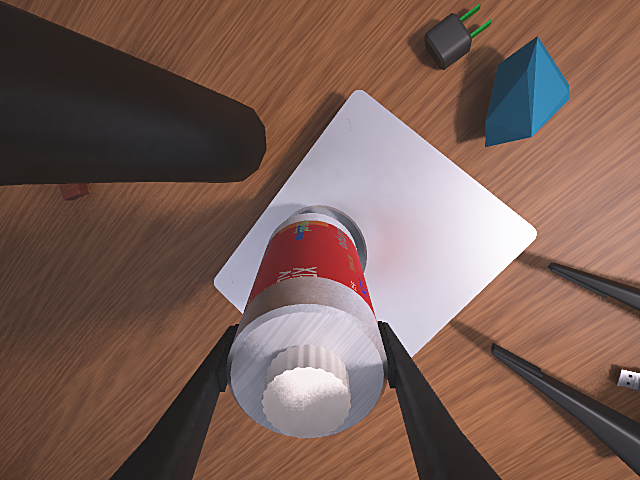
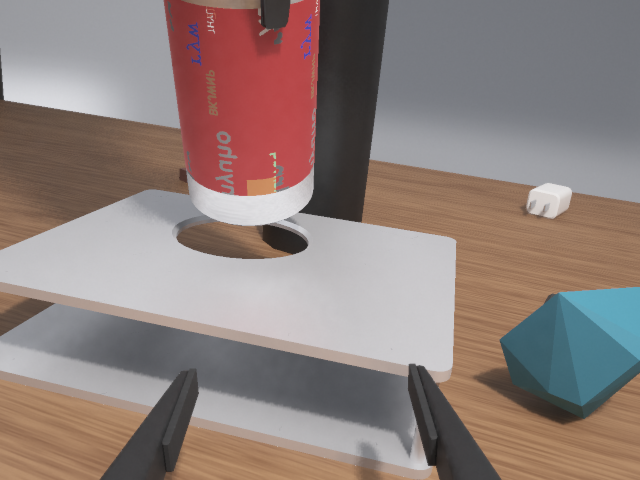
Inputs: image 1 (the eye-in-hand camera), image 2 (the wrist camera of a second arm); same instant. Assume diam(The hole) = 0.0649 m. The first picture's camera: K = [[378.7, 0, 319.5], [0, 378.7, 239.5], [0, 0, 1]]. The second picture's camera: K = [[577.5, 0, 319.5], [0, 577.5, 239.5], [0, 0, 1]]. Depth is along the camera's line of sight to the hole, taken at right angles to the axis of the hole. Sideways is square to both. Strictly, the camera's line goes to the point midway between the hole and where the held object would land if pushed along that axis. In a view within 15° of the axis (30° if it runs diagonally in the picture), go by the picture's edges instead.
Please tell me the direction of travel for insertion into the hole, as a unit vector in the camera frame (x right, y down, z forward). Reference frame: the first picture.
[0.30, -0.12, 0.95]
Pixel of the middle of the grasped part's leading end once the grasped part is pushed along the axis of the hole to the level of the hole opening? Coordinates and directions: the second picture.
(249, 234)
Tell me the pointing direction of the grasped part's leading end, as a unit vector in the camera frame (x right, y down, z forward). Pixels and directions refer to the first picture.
[-0.01, -0.33, 0.94]
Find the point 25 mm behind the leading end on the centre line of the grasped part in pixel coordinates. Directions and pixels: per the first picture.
(310, 271)
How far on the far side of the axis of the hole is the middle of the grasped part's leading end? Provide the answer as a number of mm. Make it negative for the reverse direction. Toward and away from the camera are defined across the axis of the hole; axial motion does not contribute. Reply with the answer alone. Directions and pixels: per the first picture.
-3
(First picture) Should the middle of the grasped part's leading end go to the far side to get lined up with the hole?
Yes
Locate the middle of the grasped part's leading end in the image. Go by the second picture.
(251, 190)
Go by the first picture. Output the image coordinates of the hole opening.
(319, 253)
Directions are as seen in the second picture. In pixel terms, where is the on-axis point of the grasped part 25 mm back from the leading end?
(249, 145)
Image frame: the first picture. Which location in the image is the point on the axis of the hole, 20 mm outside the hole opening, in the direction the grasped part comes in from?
(310, 258)
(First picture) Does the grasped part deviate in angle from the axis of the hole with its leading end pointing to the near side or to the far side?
Far side
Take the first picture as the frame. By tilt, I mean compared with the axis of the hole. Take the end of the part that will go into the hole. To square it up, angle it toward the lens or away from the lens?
Toward the lens
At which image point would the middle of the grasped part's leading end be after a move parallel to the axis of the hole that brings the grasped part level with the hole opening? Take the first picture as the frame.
(321, 250)
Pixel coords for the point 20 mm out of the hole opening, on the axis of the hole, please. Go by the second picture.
(246, 194)
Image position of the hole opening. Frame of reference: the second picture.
(243, 233)
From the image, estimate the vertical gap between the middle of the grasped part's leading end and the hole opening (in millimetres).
22
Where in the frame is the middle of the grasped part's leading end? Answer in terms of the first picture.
(311, 255)
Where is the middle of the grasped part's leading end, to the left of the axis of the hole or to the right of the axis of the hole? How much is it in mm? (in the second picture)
3 mm right
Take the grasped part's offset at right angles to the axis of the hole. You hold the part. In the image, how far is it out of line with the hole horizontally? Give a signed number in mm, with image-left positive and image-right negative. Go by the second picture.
-3 mm
